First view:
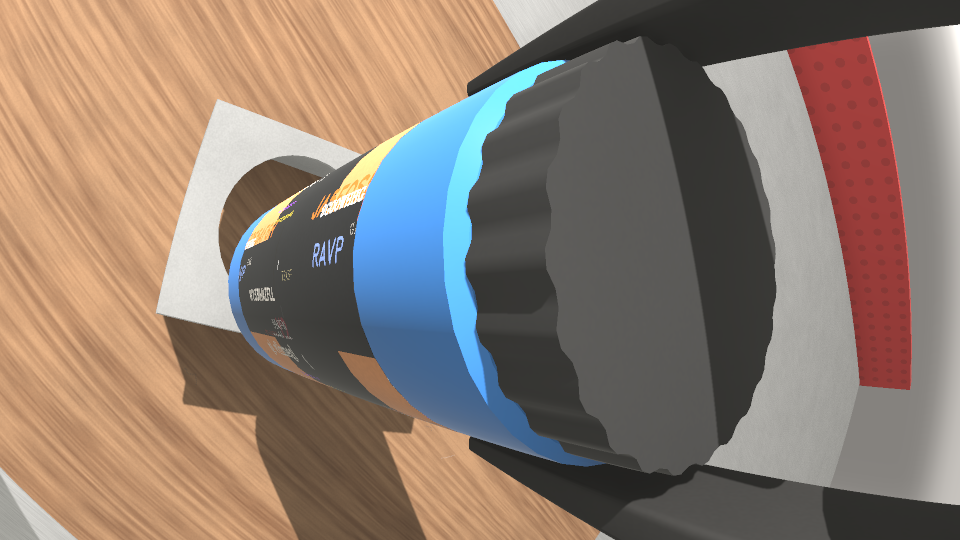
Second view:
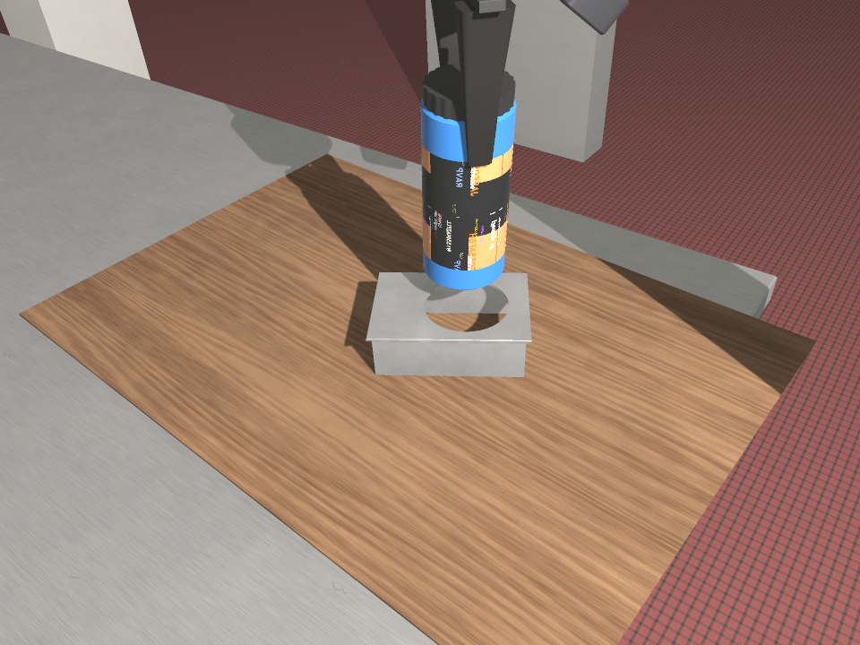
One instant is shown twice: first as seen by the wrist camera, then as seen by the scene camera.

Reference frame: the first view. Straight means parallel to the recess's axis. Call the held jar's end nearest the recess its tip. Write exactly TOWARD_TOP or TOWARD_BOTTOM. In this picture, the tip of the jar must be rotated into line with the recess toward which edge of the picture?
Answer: TOWARD_TOP
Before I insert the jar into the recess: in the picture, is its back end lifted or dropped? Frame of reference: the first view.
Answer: Lifted
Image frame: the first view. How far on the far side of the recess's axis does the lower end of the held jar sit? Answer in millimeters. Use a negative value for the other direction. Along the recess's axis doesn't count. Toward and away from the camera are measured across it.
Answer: -3.1
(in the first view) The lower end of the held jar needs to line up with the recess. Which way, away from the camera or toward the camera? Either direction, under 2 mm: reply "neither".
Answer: away
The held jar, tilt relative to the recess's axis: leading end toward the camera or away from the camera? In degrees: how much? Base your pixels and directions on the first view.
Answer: away, 1°
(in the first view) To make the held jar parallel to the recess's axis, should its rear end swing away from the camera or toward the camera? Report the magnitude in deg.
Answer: away, 1°
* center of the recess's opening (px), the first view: [297, 235]
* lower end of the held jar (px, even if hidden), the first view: [311, 286]
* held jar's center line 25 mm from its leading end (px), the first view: [338, 283]
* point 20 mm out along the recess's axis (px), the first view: [315, 232]
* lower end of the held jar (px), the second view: [463, 266]
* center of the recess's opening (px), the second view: [466, 304]
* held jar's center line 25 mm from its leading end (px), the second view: [464, 238]
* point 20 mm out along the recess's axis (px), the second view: [466, 282]
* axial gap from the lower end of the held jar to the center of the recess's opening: 21.4 mm
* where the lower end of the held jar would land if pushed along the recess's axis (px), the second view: [463, 289]
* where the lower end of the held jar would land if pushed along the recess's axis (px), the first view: [291, 284]
